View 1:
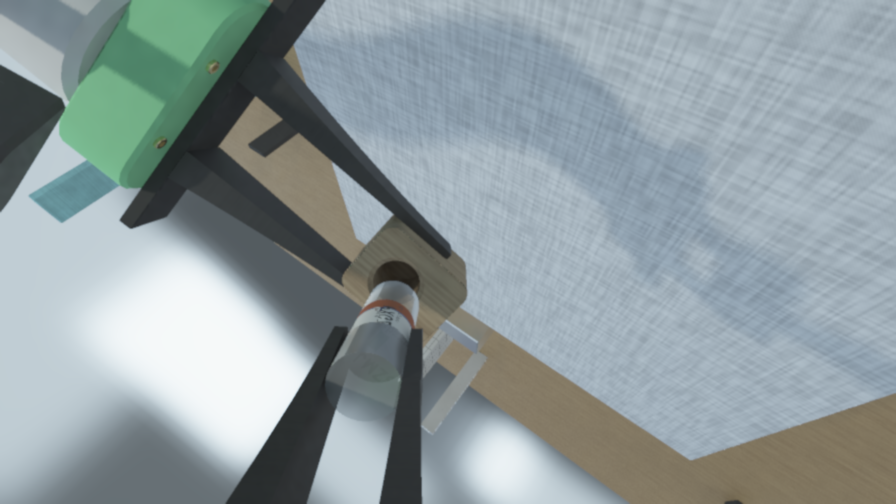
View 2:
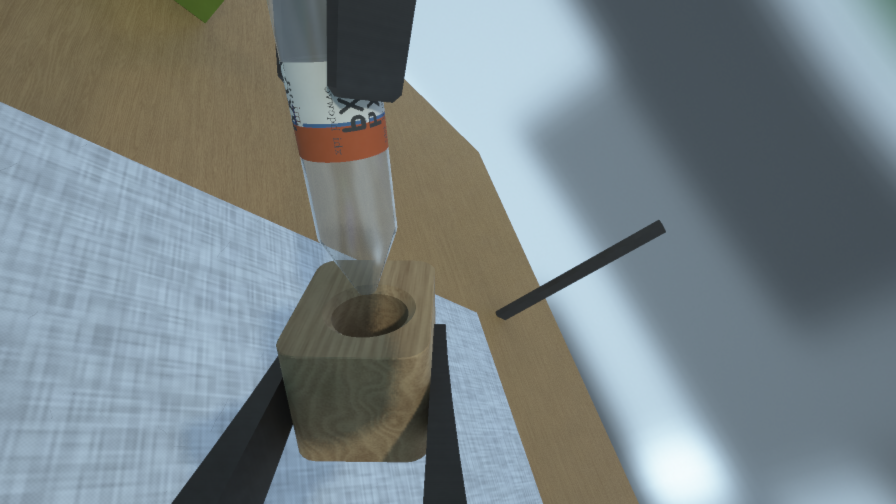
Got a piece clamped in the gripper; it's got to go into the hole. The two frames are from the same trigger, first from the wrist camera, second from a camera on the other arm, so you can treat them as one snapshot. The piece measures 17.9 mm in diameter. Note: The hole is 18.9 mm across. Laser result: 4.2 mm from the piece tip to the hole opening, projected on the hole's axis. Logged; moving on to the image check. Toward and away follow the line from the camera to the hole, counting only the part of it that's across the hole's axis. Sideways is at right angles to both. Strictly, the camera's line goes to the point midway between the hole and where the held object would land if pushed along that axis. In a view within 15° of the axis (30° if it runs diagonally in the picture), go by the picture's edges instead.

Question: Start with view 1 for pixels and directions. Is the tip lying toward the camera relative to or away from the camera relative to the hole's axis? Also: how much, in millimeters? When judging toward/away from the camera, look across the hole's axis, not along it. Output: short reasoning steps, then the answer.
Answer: View 1: tip at x=398, y=290, hole at x=395, y=284
View 2: tip at x=367, y=290, hole at x=369, y=308
Let g be the gap along the axis, d the offset away from view 1's camera, and s the offset to the right in view 1
s ≈ 1.9 mm
In view 1 it looks 1.7 mm out along the axis: 0.39 g + 0.92 d - 0.01 s = 1.7
In view 2 it looks 4.5 mm out along the axis: 0.83 g + 0.1 d + 0.55 s = 4.5
Solving: g = 4.1 mm, d = 0.1 mm
Answer: Away, 0.1 mm

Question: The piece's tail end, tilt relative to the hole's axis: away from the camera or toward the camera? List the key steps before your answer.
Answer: If it were straight, the piece would be seen about 23° from end-on
It's seen about 20° from end-on
Its tail end leans 23 - 20 = 3° toward the camera, so its tip points away from the camera
Answer: Toward
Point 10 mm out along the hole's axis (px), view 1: x=392, y=294
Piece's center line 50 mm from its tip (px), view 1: x=377, y=348
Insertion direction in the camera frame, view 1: [0.02, -0.29, 0.96]
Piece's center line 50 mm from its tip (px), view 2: x=331, y=70
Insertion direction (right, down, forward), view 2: [-0.01, 0.89, 0.46]
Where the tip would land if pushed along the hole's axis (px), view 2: x=368, y=304
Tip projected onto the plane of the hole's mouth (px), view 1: x=400, y=286

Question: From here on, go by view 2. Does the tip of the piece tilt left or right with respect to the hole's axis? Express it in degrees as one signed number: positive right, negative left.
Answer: 3
